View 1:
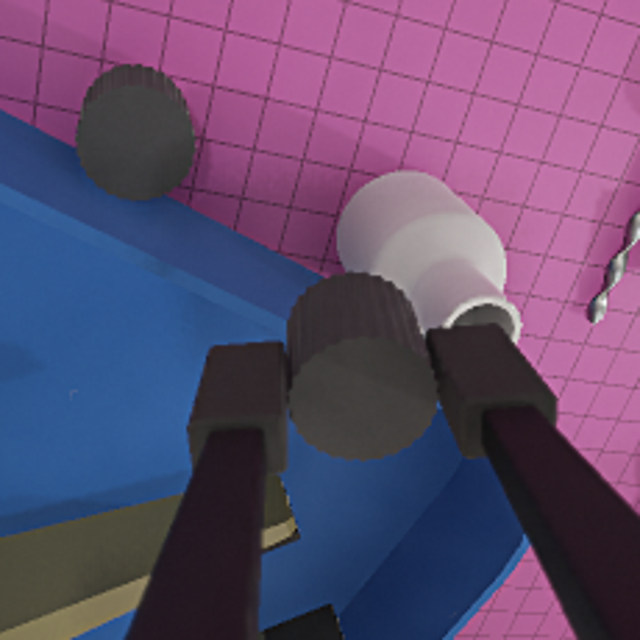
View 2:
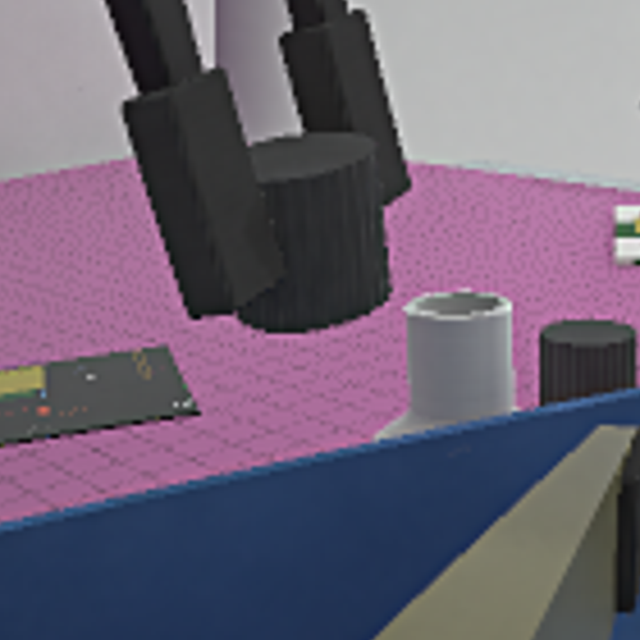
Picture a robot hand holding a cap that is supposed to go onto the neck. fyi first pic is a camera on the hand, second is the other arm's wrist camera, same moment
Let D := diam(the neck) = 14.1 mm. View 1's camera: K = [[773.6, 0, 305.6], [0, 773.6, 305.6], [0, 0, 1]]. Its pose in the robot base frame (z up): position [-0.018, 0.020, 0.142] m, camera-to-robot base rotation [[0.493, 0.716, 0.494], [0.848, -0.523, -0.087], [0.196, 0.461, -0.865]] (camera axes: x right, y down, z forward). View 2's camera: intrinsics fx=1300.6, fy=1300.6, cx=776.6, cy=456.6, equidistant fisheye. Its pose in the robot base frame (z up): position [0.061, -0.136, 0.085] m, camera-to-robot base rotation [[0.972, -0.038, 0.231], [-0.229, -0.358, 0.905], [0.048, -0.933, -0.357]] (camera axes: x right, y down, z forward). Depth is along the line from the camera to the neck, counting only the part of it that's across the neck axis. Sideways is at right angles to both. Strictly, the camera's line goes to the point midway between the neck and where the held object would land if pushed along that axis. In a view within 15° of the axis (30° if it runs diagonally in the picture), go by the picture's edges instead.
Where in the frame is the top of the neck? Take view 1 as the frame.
[480, 335]
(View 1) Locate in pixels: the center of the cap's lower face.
[351, 330]
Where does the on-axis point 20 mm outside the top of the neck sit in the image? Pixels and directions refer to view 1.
[537, 408]
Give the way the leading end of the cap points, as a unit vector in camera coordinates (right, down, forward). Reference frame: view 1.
[-0.03, -0.48, 0.88]
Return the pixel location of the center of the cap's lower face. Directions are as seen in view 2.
[313, 299]
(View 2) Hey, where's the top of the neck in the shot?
[458, 303]
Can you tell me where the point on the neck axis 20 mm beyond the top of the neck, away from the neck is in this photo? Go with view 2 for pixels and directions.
[456, 151]
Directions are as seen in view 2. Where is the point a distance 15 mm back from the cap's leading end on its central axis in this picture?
[296, 177]
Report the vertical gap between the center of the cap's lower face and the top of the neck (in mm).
5.2 mm
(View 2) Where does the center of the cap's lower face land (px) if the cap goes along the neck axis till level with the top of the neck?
[315, 342]
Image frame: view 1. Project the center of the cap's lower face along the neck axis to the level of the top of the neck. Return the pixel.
[342, 313]
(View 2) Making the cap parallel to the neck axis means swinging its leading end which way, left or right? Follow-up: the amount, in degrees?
left, 5°
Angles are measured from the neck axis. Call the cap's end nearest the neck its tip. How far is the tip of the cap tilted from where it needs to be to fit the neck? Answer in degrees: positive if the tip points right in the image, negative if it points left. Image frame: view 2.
+5°
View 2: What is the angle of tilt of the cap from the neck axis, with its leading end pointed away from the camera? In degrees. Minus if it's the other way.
+8
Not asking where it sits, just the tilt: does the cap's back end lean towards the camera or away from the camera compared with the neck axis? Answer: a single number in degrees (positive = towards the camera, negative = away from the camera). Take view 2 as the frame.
+8
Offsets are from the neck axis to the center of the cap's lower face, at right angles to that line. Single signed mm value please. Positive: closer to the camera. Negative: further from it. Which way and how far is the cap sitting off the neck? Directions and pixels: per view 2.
15.2
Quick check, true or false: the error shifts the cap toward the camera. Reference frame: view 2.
True
